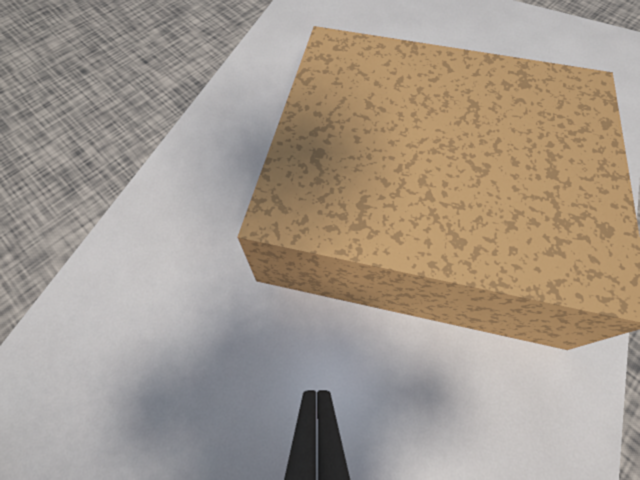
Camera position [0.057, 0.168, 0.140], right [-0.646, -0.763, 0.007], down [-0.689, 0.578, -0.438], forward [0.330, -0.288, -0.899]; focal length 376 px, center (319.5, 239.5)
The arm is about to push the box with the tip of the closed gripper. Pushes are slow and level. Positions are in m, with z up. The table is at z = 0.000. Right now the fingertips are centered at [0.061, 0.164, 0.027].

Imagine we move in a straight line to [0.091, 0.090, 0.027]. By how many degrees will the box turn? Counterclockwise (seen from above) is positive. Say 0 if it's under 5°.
0

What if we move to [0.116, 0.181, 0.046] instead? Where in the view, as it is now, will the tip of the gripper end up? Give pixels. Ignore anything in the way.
[137, 266]

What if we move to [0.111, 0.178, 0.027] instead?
[181, 295]

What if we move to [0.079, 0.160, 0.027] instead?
[291, 338]

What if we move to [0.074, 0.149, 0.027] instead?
[328, 327]
